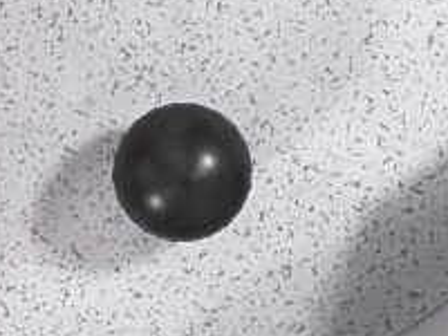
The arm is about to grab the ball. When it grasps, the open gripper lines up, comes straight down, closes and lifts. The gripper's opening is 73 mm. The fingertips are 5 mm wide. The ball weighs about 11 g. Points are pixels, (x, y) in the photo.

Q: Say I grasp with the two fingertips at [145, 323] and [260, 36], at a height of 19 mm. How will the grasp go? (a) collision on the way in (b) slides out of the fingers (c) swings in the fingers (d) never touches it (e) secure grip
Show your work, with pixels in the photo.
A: Way in: clear.
The fingers overlap it by 14 mm from their tips.
Width at the pads: 31 mm
Once gripped, the pads press on it about 20° from head-on.
Weight: about 11 g
Center of mass: [182, 172], 5 mm horizontally from the middle of where it's gripped
The pads can hold that.
Answer: e
